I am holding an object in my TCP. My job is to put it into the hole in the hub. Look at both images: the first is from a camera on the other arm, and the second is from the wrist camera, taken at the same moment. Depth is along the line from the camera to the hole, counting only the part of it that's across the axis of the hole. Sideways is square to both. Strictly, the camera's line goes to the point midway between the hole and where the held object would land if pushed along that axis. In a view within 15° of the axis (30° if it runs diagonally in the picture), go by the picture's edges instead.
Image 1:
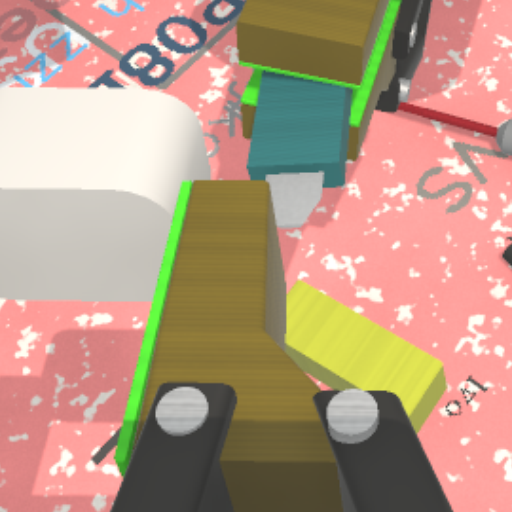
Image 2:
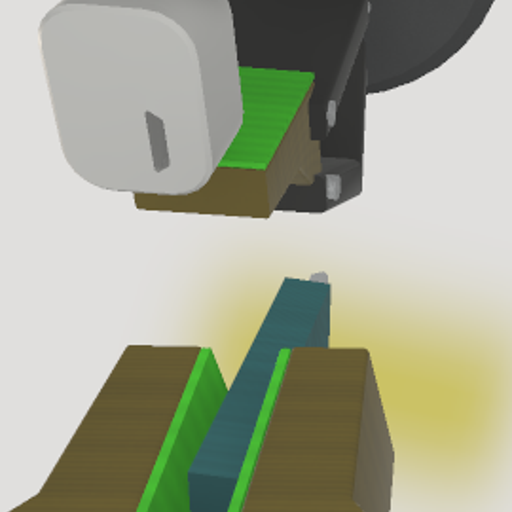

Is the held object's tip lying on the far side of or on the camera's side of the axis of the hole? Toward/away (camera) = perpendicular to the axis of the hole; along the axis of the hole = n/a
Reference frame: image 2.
Far side

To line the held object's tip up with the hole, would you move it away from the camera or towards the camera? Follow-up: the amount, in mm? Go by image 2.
Towards, 2.4 mm

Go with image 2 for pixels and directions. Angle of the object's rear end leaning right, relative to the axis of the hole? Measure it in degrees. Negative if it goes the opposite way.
-2

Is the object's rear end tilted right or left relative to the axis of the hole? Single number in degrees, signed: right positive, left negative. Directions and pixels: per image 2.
-2

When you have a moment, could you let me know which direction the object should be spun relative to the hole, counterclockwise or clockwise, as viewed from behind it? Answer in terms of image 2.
Counterclockwise

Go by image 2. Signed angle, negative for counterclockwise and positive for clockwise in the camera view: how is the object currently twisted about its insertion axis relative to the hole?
5°
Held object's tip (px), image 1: [289, 226]
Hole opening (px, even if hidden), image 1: [142, 163]
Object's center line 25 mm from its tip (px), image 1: [305, 102]
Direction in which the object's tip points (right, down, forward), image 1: [0.00, 0.73, -0.68]
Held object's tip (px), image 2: [325, 283]
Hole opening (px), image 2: [158, 142]
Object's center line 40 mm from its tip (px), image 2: [232, 494]
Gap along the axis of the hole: 9.1 mm
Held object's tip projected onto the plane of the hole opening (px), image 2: [338, 247]
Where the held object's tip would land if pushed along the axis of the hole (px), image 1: [282, 277]

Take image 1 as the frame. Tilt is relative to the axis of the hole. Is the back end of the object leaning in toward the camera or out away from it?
toward

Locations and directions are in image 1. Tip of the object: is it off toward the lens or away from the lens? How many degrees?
Away from the lens, 2°
